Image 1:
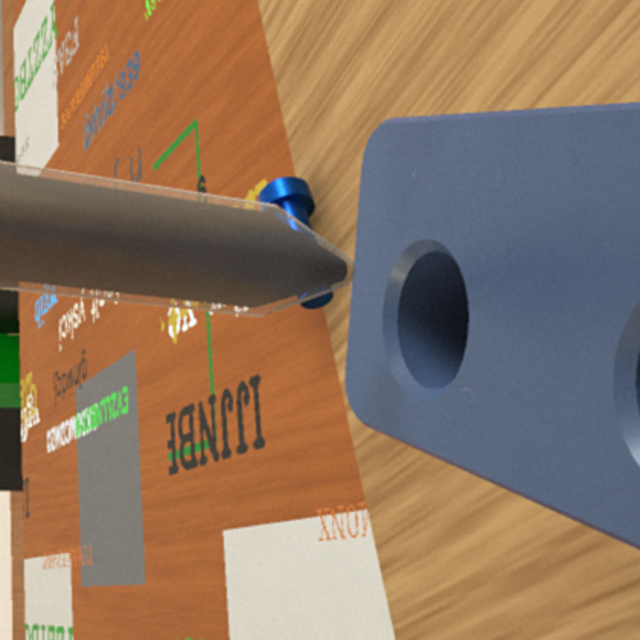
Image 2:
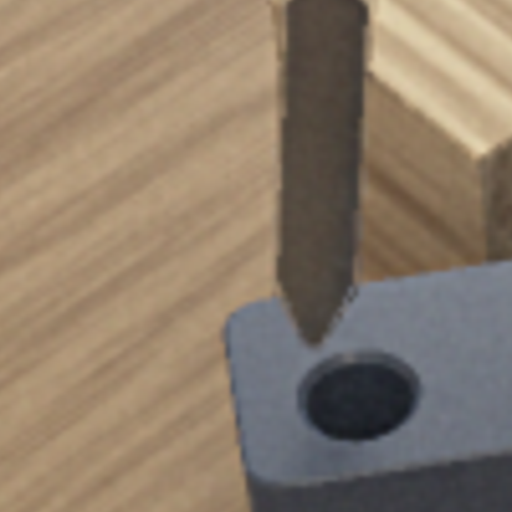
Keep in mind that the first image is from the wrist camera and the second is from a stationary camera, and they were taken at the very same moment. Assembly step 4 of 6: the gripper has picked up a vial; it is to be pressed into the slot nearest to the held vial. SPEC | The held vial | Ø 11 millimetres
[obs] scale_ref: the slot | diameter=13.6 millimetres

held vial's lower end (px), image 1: [346, 271]
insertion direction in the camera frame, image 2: [0.10, 0.67, 0.73]
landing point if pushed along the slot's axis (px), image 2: [317, 378]
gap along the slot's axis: 6.1 mm
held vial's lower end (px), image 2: [312, 344]
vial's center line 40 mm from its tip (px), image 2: [324, 80]
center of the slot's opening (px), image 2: [358, 395]
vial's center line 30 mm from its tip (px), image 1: [72, 234]
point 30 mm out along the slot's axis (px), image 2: [336, 222]
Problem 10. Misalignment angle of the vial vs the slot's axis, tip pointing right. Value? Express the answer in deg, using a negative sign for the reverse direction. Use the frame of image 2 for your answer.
-8
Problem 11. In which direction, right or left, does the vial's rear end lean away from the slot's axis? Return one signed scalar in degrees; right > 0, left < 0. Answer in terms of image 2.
8
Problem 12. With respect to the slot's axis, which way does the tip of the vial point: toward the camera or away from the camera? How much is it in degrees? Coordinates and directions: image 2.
toward, 5°
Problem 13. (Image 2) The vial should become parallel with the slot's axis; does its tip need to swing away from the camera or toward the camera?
away
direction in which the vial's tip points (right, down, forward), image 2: [-0.03, 0.75, 0.66]
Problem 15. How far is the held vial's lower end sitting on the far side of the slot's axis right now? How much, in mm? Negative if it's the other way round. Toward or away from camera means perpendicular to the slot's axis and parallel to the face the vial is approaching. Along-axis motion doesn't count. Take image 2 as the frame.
3.9
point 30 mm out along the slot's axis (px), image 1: [129, 311]
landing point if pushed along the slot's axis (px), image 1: [401, 274]
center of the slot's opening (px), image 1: [422, 319]
